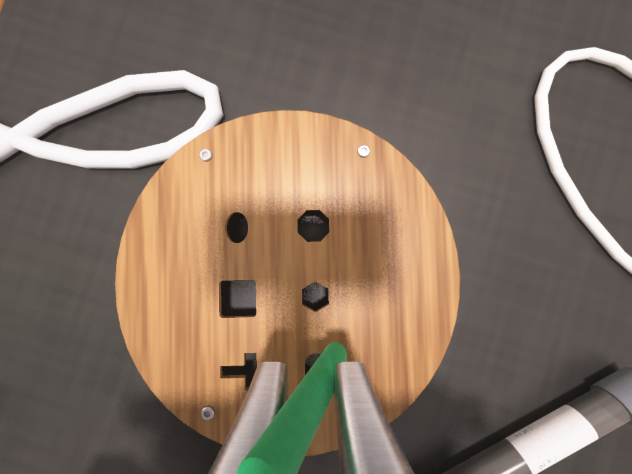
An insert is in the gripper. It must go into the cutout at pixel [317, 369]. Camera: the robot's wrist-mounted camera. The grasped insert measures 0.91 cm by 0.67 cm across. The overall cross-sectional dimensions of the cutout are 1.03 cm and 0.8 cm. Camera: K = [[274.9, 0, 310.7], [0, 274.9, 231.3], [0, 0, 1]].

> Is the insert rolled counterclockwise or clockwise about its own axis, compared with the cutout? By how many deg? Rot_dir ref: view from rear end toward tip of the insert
clockwise, 1°
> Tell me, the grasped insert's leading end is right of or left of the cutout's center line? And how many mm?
right, 6 mm
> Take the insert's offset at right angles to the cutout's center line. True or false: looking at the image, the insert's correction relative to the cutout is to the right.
False
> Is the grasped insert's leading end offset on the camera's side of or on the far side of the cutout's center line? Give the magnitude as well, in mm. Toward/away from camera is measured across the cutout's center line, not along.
camera's side, 5 mm
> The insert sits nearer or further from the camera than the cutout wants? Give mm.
Nearer, 5 mm.
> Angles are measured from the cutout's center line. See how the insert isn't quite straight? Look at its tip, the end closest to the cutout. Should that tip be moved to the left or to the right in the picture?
Left
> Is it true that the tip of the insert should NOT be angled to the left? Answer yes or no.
no
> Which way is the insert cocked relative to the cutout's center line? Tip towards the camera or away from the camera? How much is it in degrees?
away, 3°
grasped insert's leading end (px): (336, 357)
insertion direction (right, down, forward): [0.00, 0.04, 1.00]
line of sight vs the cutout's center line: 24°
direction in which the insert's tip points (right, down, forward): [0.31, 0.05, 0.95]
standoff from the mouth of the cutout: 5 mm
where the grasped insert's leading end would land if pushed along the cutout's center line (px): (334, 351)
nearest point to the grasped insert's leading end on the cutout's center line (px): (317, 376)
